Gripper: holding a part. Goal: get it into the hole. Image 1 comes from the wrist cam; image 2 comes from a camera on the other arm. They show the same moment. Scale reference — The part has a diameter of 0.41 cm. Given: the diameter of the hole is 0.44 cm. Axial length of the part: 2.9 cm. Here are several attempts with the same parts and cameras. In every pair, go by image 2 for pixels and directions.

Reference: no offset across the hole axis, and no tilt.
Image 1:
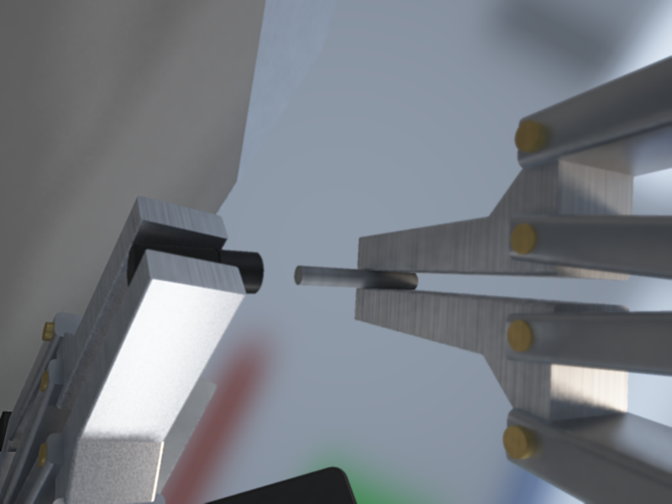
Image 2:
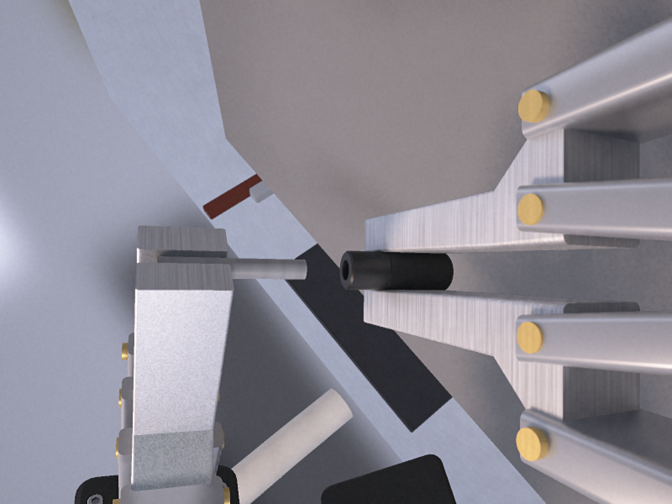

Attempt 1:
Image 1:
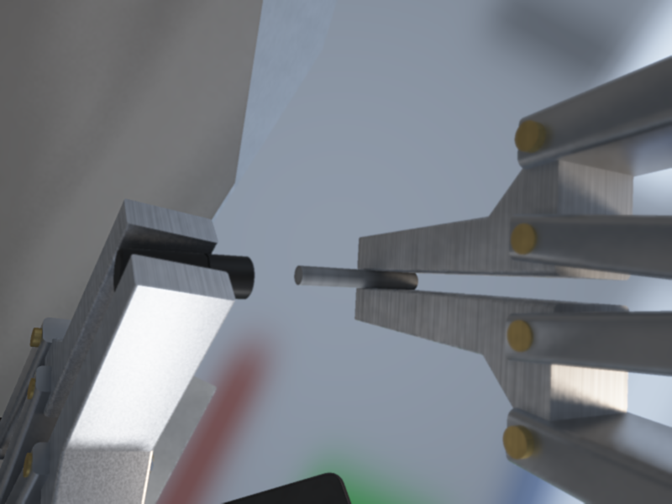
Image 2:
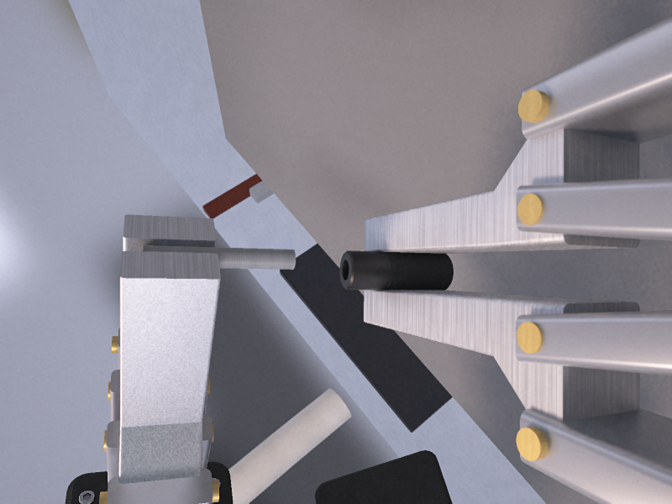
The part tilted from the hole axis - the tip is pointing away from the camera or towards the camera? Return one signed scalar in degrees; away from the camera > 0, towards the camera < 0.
0.0
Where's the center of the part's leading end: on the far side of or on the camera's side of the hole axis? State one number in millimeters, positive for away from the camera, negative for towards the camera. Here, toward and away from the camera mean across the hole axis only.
0
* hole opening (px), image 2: (345, 270)

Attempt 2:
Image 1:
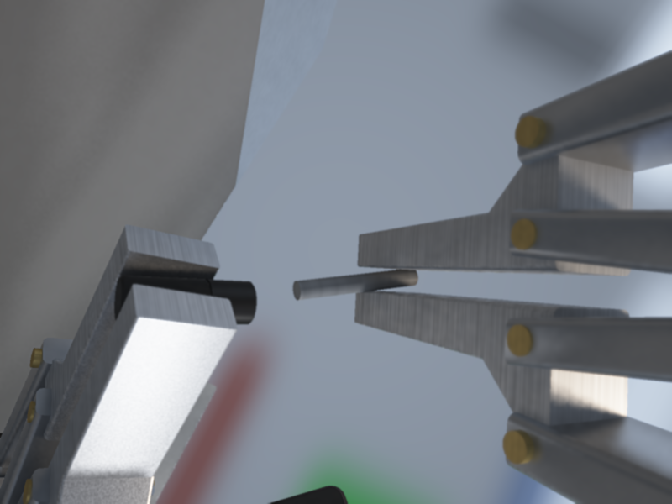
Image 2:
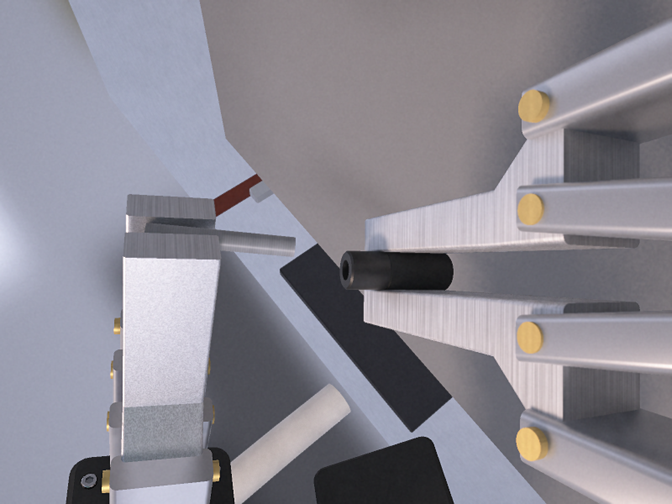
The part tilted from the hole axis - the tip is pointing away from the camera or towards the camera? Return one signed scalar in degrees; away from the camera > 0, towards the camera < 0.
-7.6
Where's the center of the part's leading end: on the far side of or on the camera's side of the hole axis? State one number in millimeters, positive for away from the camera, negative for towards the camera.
0
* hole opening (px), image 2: (345, 270)

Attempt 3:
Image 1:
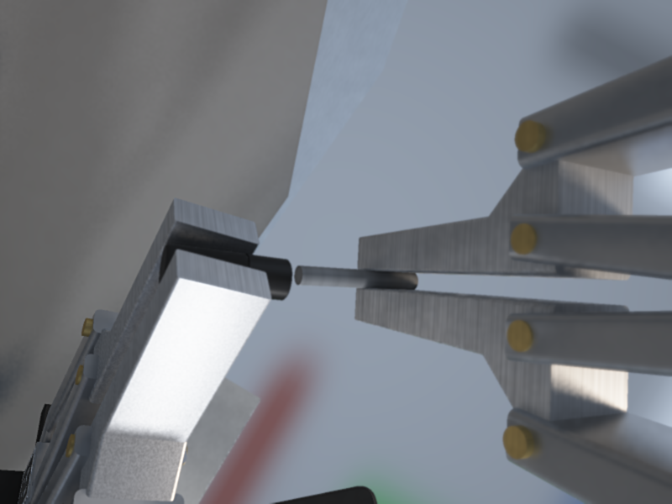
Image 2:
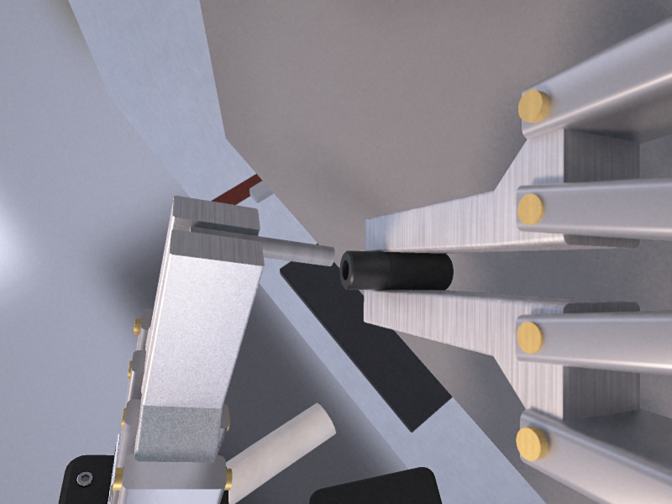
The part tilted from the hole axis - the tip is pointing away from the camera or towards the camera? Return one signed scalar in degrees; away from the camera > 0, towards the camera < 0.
0.5
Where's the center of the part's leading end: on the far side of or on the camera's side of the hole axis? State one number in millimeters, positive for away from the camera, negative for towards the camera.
-1
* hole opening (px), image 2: (345, 270)
